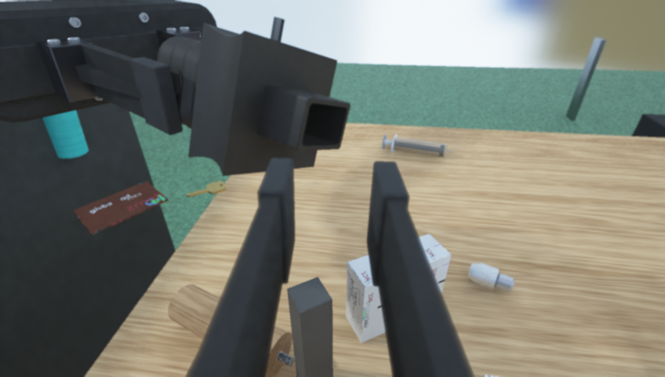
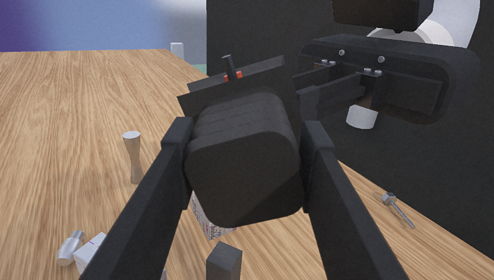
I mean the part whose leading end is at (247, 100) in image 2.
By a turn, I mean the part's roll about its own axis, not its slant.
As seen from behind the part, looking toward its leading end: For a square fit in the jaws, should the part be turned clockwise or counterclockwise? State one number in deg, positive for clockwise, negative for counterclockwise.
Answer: 18
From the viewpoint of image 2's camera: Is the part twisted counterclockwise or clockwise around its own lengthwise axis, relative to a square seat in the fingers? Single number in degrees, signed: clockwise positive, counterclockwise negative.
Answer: -18
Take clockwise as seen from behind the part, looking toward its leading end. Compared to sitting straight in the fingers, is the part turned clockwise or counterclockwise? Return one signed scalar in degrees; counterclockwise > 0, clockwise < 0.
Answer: 18
